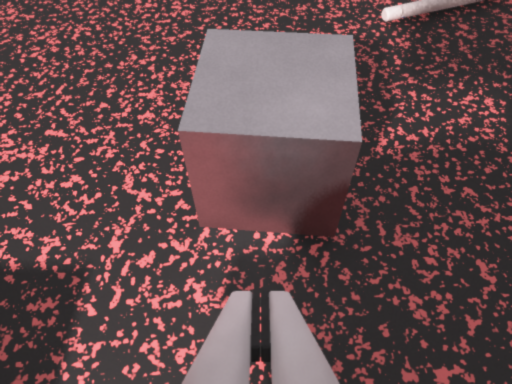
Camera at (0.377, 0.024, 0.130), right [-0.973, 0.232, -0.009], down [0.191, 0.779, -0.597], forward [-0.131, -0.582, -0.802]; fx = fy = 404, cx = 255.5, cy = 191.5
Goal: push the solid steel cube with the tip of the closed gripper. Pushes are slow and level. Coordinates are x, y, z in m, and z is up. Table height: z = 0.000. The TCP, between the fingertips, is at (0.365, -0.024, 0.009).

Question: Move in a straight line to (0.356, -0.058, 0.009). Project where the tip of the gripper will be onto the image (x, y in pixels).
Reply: (264, 203)

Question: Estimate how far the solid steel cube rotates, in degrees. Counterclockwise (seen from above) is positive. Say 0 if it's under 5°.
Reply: 0

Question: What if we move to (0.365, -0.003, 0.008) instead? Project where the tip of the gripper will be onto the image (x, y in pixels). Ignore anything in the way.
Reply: (278, 367)

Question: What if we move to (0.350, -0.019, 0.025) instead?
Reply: (319, 278)

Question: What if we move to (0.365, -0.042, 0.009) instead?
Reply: (248, 248)
